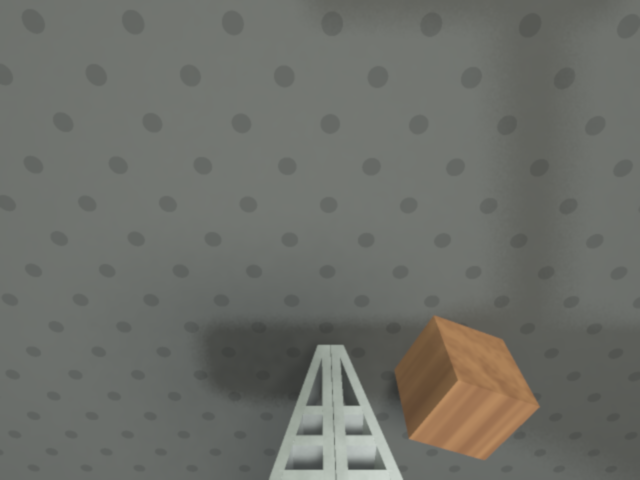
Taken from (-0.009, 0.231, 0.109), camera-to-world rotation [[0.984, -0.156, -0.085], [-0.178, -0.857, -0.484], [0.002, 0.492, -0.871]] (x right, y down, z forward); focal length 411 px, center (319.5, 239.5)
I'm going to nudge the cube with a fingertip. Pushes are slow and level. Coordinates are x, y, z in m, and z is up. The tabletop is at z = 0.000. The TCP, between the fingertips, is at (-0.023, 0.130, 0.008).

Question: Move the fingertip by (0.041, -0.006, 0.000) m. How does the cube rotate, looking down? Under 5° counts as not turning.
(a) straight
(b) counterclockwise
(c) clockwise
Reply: c

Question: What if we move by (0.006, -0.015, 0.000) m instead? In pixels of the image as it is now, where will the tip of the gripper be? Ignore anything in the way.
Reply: (353, 385)
